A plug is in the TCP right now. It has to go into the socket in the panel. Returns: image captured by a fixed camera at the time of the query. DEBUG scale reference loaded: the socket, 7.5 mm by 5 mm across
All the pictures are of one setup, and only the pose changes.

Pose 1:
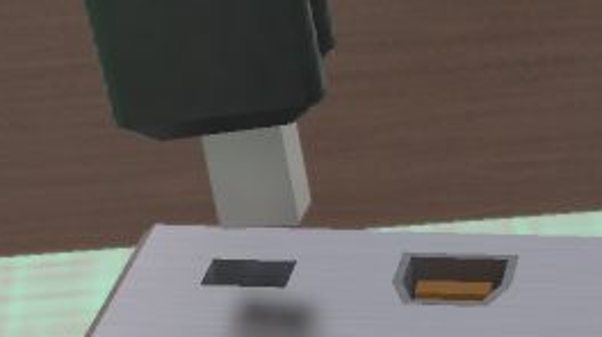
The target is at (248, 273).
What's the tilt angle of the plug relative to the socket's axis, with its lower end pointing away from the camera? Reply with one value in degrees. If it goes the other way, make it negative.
-2

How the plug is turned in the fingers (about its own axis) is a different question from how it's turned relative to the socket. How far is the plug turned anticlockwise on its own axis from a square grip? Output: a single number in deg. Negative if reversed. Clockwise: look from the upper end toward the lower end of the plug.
-8

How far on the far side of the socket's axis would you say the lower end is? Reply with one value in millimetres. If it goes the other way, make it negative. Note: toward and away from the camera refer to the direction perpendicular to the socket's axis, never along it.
1
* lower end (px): (266, 217)
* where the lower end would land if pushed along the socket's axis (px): (271, 264)
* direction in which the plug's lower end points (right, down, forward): [0.14, 0.86, 0.49]

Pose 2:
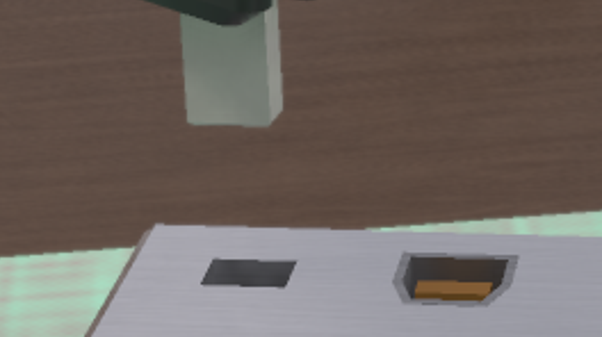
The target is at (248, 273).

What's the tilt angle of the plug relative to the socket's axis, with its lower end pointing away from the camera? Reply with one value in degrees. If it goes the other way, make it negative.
-8

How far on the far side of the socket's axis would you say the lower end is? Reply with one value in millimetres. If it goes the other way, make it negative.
-1
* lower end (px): (235, 119)
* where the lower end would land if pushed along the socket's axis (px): (251, 280)
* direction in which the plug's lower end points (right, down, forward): [0.02, 0.92, 0.39]

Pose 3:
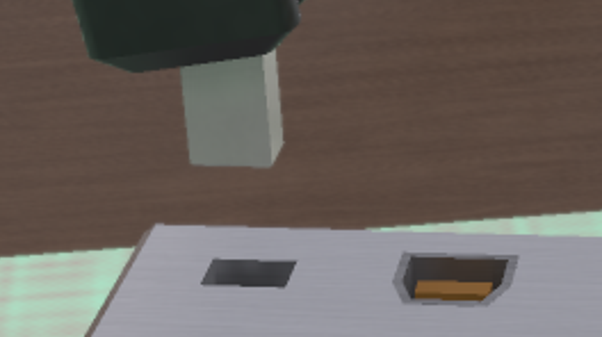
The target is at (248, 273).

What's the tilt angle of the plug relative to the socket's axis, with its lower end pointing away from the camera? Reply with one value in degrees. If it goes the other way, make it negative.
0

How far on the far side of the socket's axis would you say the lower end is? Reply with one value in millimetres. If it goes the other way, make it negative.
0
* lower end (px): (237, 156)
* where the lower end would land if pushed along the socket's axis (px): (248, 273)
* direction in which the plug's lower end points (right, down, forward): [0.04, 0.86, 0.51]

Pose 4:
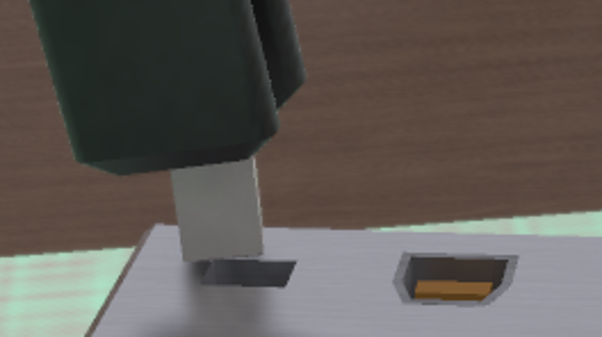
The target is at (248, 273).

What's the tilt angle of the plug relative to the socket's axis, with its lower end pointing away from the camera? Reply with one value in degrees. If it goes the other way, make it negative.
2

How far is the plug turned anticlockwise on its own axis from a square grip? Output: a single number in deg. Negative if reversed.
13

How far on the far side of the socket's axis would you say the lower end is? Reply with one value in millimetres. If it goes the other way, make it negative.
3
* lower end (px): (223, 248)
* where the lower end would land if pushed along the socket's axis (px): (225, 258)
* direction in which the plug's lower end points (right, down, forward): [0.06, 0.83, 0.55]

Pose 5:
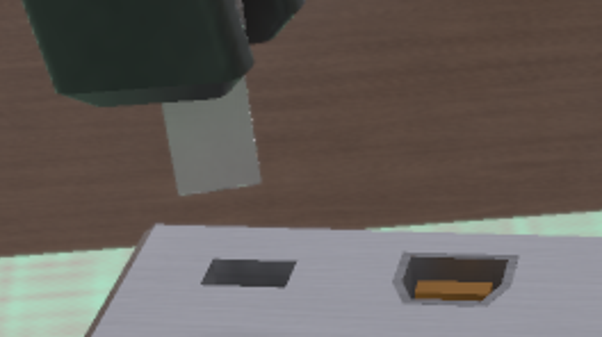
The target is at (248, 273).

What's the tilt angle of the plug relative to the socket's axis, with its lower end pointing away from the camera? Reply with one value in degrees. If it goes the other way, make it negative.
5

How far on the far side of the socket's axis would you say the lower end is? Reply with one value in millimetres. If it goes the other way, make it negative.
1
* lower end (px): (218, 178)
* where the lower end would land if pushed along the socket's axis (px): (228, 272)
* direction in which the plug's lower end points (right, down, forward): [0.09, 0.80, 0.59]

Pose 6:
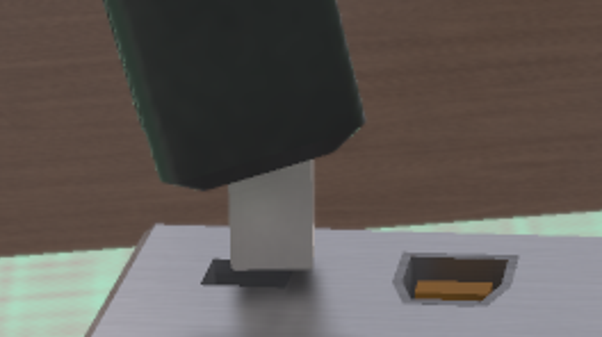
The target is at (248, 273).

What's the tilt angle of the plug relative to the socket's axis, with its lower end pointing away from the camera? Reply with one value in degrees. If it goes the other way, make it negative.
-7

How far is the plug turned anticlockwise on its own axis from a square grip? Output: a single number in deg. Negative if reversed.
-13

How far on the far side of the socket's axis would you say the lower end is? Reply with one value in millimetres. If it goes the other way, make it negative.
0
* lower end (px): (273, 262)
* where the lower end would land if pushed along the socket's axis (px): (274, 273)
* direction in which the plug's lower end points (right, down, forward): [-0.01, 0.92, 0.40]

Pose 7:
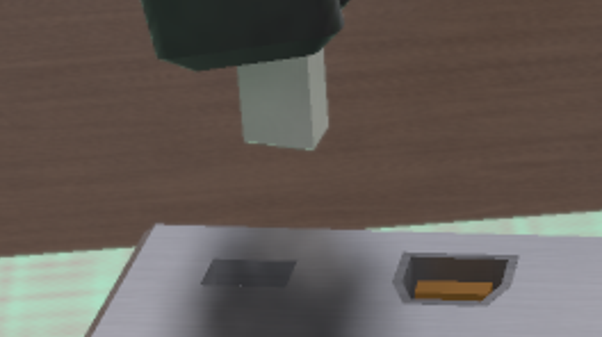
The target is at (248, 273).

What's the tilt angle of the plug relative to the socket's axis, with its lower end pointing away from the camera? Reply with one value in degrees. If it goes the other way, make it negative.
7

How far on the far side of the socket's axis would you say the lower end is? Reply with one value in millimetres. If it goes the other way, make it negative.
26
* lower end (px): (286, 136)
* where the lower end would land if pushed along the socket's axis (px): (287, 149)
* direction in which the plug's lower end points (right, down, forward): [0.02, 0.79, 0.61]
